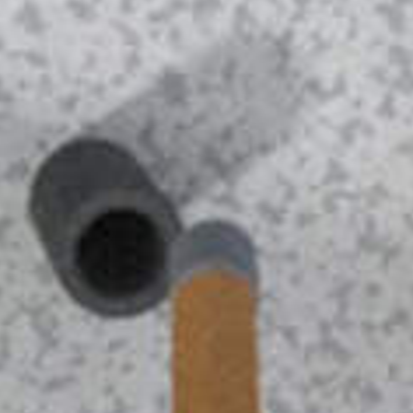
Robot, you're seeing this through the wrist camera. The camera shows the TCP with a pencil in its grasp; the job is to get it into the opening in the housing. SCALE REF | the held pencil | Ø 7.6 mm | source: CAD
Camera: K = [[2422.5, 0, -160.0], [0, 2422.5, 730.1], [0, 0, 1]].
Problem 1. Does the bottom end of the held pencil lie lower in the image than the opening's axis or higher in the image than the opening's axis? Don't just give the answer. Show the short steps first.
Leading end at (213, 255), opening at (121, 253)
Gap along the axis ≈ 32.2 mm
Pushed straight in, it lands at (160, 185)
Its miss has a component of 68.0 px toward the top of the picture
Scale that way ≈ 10.04 px/mm
Offset = 68.0 / 10.04 = 6.8 mm
Answer: Higher

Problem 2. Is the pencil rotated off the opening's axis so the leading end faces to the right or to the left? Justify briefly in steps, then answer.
Leading end at (213, 255)
20 mm back along its center line: (215, 359)
If it were straight, that would be at (254, 309)
The difference has a component of 33.5 px to the left
At about 12.45 px/mm, that's 33.5 / 12.45 = 2.7 mm
Its rear end leans asin(2.7 / 20) = 8° that way, so its leading end points to the right
Answer: Right

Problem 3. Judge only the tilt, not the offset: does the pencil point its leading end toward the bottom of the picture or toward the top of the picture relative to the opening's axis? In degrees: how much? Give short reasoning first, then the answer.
Leading end at (213, 255)
20 mm back along its center line: (215, 359)
If it were straight, that would be at (254, 309)
The difference has a component of 52.2 px toward the bottom of the picture
At about 12.31 px/mm, that's 52.2 / 12.31 = 4.2 mm
Its rear end leans asin(4.2 / 20) = 12° that way, so its leading end points toward the top of the picture
Answer: 12° up
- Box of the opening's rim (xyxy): [76, 208, 165, 297]
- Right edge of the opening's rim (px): (165, 253)
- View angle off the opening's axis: 14°
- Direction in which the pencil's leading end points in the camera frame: [0.11, -0.58, 0.81]
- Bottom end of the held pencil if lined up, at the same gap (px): (168, 331)
